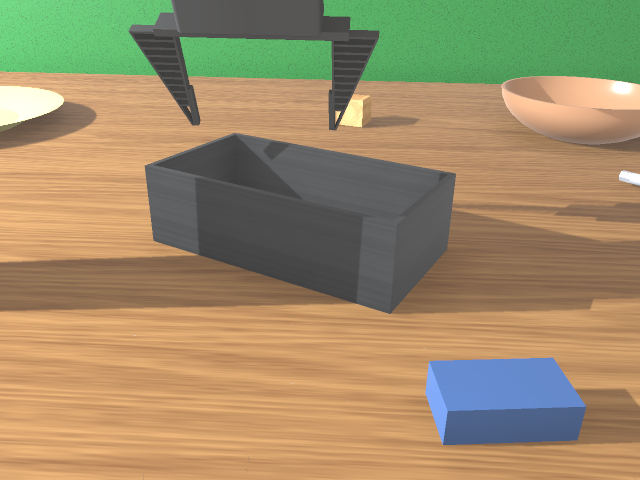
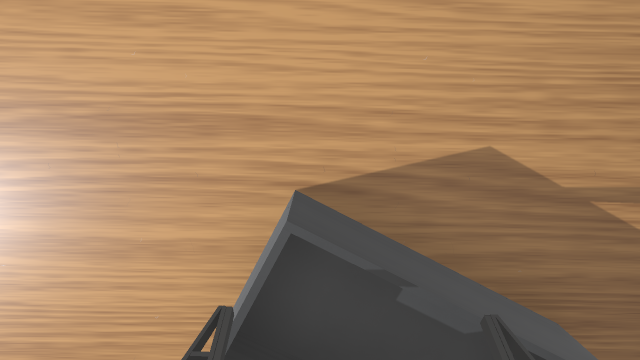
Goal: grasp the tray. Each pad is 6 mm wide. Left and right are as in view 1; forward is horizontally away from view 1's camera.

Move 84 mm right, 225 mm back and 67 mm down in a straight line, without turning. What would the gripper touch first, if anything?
The tray
